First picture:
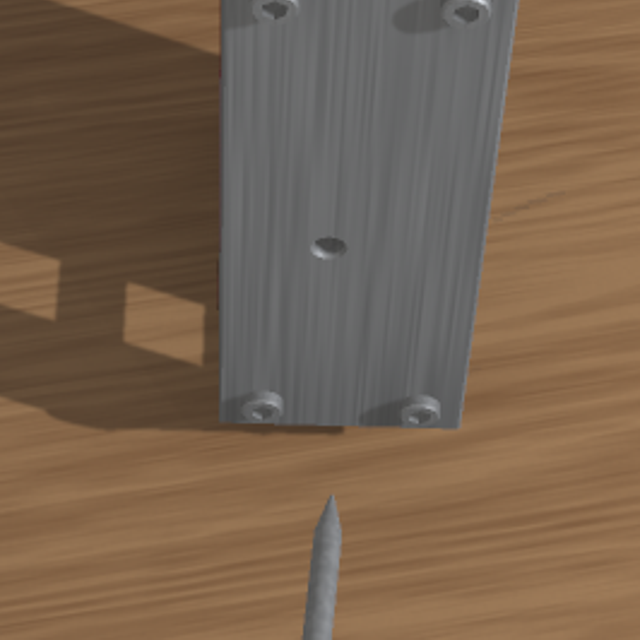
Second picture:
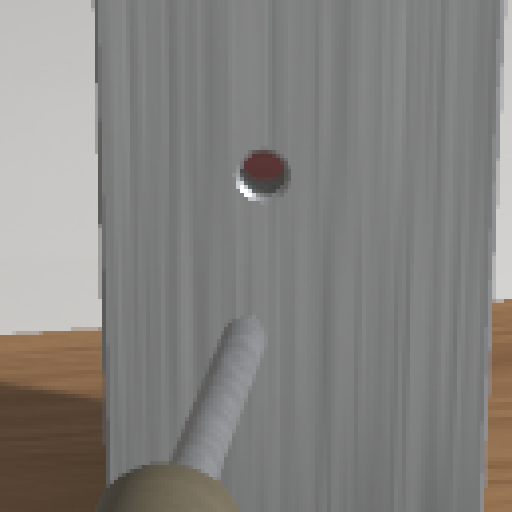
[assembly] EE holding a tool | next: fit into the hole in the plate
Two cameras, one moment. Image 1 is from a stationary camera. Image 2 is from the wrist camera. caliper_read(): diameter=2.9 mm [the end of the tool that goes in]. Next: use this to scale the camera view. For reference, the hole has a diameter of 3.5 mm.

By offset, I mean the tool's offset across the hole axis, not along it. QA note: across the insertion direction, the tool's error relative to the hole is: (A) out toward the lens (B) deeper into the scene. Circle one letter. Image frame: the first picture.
A
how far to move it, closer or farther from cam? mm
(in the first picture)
farther, 1.0 mm
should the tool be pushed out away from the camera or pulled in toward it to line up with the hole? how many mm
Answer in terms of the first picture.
pushed out away from the camera, 1.0 mm
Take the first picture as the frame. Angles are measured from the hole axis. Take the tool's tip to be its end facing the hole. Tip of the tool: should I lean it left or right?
Left.
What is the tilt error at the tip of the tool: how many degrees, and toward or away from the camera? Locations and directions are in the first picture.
1.9° away from the camera
